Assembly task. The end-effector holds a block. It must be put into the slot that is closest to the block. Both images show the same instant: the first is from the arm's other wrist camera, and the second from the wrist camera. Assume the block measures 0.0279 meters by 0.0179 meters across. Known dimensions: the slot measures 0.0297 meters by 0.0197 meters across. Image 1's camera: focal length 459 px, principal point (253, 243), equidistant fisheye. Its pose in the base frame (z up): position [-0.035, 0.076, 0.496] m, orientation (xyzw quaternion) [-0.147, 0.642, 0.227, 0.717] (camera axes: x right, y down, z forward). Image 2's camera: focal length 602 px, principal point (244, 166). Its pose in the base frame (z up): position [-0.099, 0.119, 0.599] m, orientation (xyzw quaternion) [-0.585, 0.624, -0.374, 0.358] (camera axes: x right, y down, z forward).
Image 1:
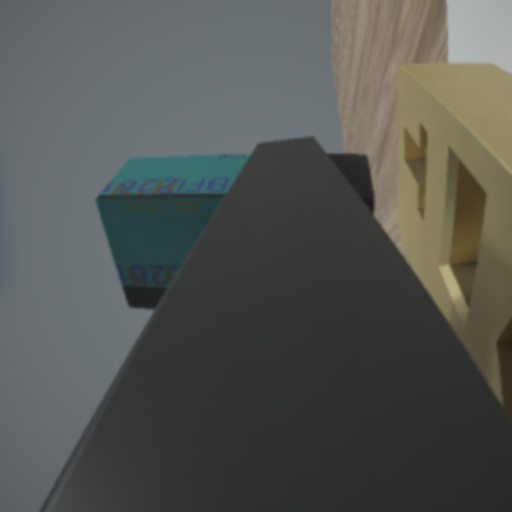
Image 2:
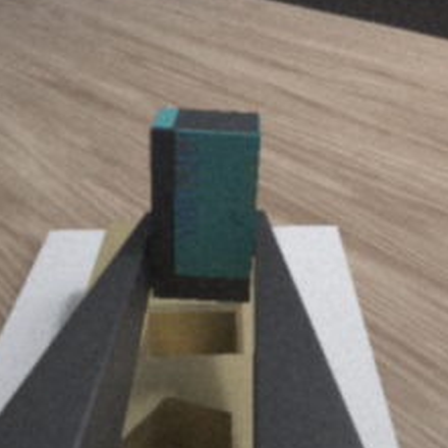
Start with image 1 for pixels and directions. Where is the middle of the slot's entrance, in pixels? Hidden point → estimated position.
(459, 236)
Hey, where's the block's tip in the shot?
(367, 236)
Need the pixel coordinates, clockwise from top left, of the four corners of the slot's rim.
(450, 156), (482, 198), (463, 317), (441, 265)
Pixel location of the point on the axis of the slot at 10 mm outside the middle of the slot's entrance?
(416, 240)
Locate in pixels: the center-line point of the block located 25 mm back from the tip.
(244, 234)
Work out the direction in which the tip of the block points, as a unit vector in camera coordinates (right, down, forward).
[0.99, 0.02, -0.16]
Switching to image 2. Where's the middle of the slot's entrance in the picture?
(190, 328)
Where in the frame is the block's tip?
(203, 283)
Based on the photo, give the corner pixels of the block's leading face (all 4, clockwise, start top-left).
(161, 265), (248, 270), (248, 303), (153, 298)
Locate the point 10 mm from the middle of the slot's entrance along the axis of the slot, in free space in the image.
(188, 303)
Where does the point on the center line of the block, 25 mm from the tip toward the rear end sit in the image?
(205, 208)
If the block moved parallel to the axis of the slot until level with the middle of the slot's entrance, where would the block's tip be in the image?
(205, 338)
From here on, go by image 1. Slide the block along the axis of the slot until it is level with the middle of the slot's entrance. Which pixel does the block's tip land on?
(468, 228)
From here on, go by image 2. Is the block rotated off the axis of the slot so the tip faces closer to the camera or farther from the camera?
closer
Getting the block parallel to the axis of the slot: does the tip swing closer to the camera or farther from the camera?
farther
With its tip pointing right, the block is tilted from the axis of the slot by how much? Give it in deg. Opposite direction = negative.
-4
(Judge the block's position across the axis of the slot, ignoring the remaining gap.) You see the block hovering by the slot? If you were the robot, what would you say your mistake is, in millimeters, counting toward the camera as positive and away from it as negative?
+5.2 mm
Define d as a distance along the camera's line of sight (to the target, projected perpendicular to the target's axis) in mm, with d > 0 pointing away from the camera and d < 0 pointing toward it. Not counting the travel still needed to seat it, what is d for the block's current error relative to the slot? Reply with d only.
-5.2
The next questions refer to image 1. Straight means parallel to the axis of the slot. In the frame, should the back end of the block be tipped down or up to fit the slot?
down
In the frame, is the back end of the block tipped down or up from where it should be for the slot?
up
